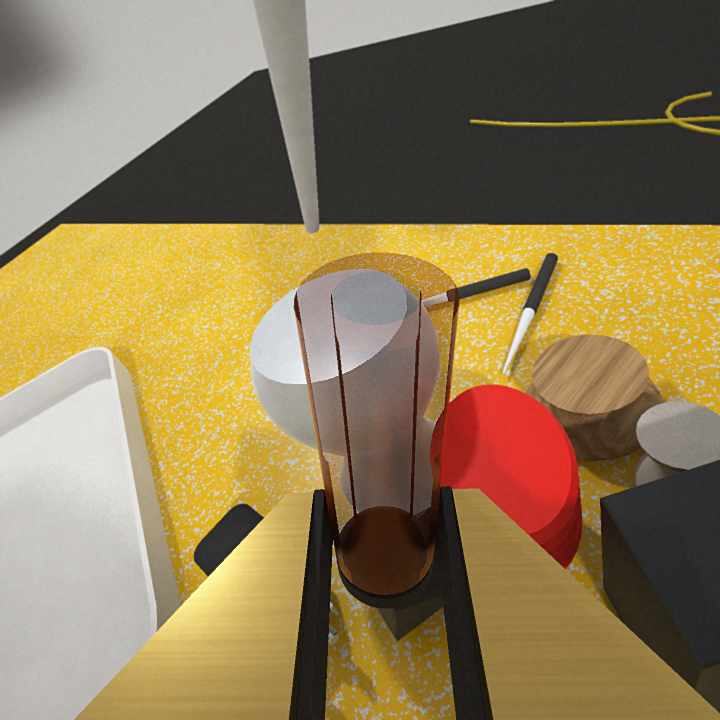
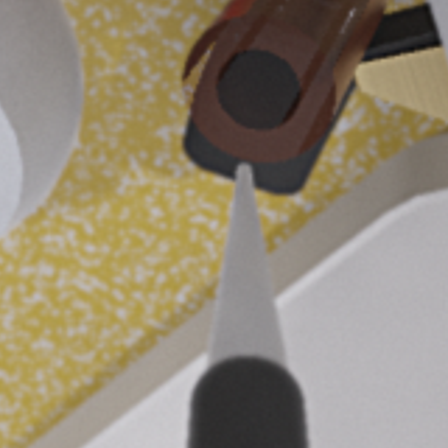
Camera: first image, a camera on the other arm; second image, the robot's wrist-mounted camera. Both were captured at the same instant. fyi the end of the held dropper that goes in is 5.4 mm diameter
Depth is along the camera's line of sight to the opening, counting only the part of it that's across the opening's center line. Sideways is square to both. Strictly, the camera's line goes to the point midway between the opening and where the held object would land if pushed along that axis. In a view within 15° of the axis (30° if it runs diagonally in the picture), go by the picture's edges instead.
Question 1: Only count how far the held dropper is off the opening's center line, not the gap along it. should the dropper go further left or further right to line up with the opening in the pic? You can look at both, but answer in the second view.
further left

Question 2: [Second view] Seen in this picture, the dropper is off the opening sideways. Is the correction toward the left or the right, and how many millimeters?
Toward the left, 2 mm

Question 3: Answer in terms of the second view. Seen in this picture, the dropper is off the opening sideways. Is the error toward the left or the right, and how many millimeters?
Toward the right, 2 mm

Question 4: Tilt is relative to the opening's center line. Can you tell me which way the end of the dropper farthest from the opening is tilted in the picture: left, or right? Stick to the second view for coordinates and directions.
Right

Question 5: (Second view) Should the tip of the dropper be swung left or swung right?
It should be swung right.

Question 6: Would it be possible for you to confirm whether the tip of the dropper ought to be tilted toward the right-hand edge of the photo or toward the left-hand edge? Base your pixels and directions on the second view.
It ought to be tilted toward the right-hand edge.

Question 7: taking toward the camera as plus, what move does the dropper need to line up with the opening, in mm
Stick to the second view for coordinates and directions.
+4 mm

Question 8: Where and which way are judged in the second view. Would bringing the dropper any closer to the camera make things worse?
No

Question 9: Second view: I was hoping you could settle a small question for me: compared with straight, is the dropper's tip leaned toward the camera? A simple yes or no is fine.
No
